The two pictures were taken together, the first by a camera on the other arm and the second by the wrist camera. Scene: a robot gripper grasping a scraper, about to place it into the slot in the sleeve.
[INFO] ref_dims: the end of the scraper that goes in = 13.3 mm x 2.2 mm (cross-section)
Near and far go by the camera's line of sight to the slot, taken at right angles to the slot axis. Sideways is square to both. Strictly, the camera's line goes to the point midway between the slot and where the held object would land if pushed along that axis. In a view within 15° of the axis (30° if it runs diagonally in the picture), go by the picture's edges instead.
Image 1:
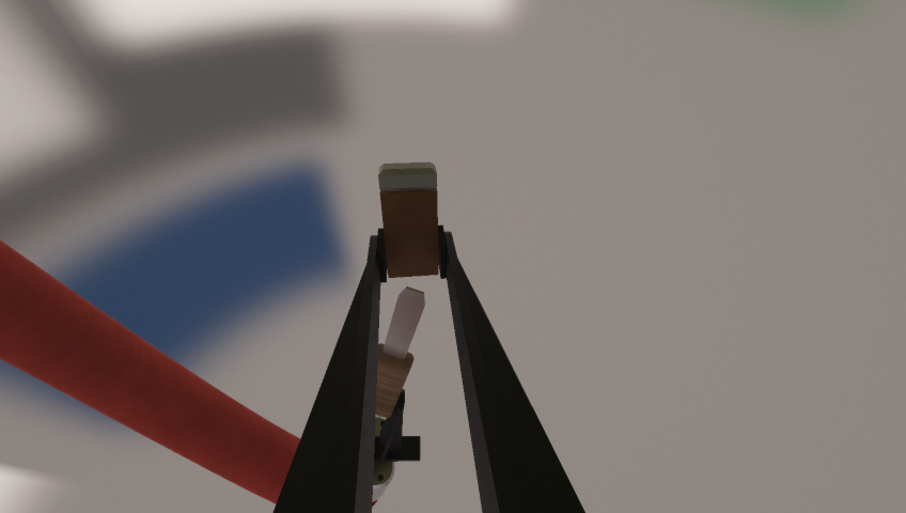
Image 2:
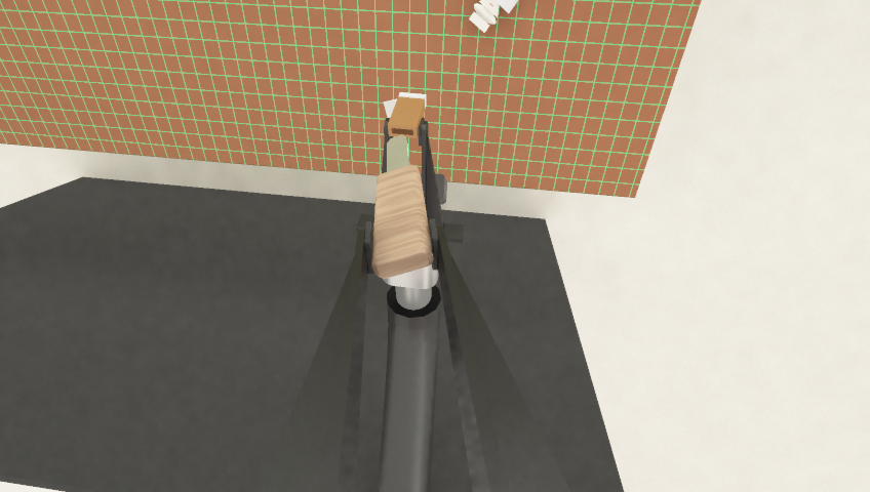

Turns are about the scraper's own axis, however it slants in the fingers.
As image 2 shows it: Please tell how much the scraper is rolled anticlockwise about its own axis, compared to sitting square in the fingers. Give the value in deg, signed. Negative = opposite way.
17
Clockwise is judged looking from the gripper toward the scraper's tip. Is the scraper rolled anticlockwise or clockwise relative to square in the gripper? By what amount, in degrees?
17° anticlockwise
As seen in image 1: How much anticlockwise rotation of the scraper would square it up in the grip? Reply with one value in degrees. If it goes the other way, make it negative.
17
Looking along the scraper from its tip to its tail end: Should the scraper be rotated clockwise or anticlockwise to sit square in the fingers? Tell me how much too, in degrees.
17° anticlockwise
